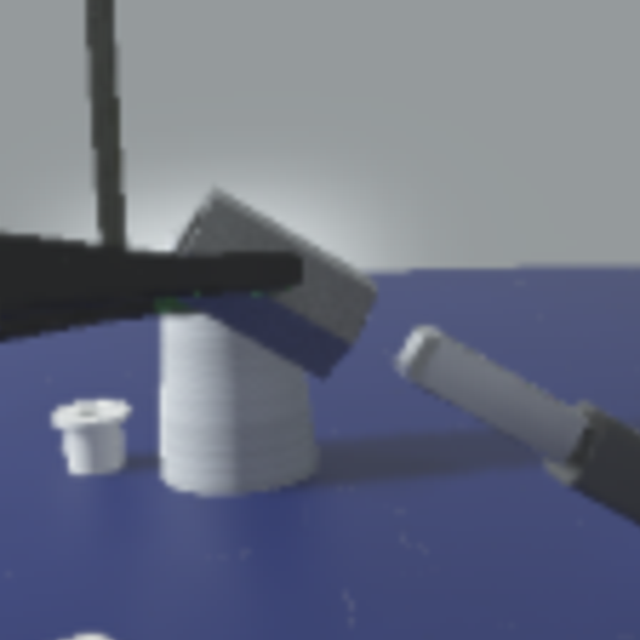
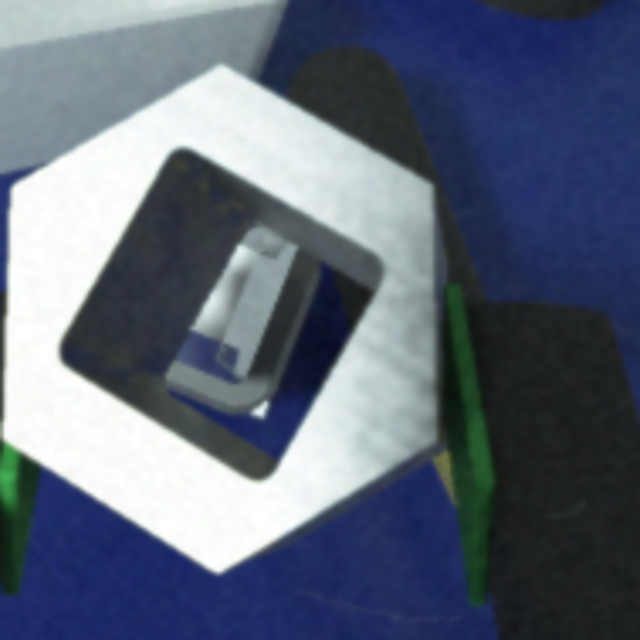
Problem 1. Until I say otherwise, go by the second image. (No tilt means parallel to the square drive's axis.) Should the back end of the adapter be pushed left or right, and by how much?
Right, 6.1°
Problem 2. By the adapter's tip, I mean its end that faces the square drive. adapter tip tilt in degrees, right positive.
6.1
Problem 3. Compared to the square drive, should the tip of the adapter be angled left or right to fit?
Left.
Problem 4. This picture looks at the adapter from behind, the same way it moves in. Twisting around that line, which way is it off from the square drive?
Clockwise.
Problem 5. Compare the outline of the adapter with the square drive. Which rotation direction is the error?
Clockwise
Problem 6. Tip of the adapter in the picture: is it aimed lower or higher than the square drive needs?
lower
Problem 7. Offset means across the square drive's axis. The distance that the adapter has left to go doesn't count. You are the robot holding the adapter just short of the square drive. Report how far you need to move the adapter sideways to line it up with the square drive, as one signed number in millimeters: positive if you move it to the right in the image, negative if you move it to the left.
-5.1 mm
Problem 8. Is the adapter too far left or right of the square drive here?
right
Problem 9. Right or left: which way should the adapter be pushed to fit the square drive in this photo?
It should be pushed to the left.
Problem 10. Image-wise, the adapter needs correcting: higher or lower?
Higher
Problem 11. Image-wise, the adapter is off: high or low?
Low
